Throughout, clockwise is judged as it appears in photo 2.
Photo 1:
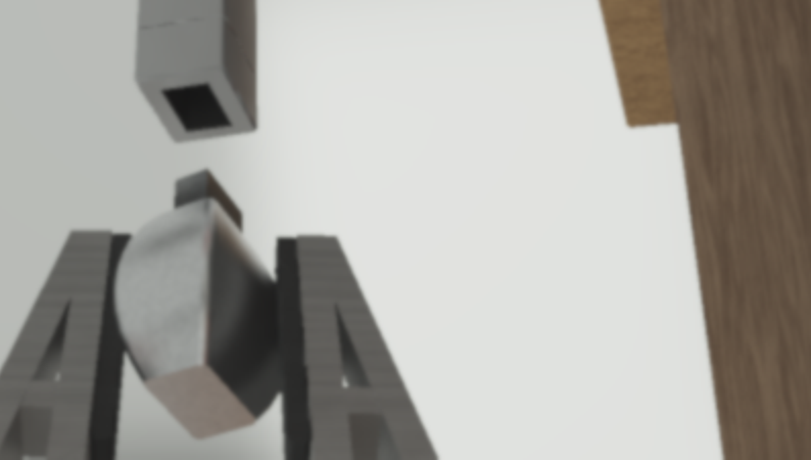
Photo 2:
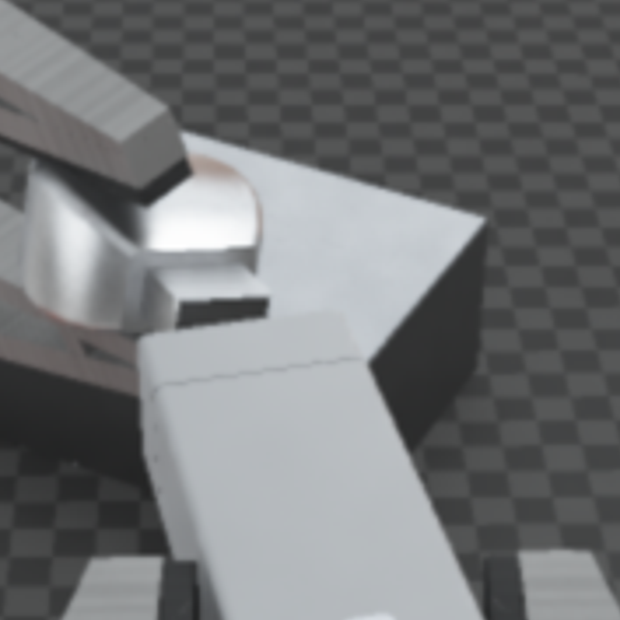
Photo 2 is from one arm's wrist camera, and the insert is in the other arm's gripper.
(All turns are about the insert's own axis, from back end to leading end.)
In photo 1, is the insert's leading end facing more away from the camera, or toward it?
away

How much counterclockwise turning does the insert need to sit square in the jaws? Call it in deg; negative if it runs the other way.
+30

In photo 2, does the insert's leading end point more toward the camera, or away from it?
toward
